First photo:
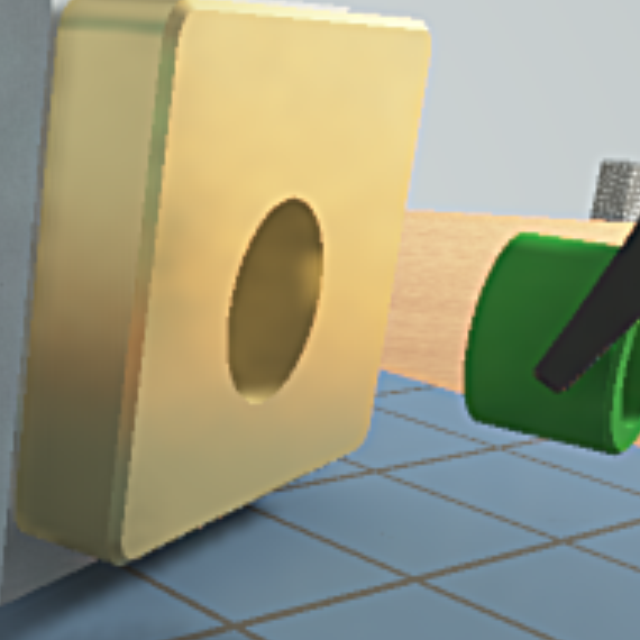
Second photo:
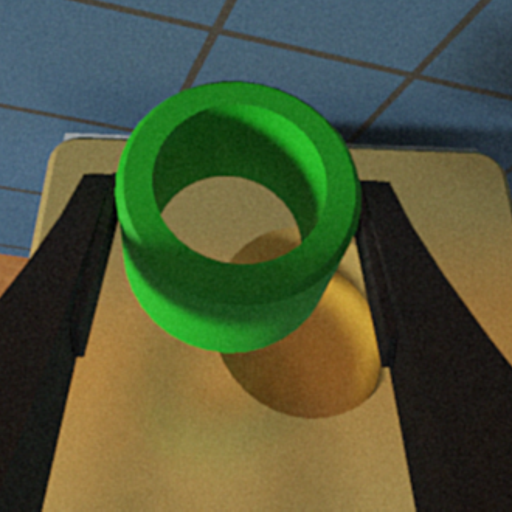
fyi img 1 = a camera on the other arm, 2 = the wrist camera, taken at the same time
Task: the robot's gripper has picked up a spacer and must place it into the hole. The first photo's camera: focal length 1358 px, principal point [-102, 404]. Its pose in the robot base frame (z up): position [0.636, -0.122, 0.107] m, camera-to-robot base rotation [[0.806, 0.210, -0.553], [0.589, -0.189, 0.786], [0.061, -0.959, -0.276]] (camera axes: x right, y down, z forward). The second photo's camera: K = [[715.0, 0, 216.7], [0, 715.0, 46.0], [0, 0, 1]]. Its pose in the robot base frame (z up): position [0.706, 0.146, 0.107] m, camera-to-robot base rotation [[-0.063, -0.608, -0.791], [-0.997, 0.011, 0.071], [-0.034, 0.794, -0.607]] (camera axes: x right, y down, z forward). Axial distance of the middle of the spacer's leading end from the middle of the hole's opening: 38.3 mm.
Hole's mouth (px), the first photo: [277, 301]
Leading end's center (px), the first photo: [504, 328]
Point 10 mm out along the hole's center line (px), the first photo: [324, 310]
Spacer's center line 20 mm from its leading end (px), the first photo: [615, 350]
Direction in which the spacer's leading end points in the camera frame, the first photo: [-0.73, -0.23, 0.64]
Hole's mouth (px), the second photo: [305, 315]
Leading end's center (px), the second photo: [227, 243]
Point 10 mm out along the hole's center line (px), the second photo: [310, 300]
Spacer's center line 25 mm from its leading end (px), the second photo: [239, 179]
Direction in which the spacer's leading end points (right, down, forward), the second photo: [-0.06, 0.61, 0.79]
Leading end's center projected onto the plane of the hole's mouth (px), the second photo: [223, 310]
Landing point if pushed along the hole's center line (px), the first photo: [315, 293]
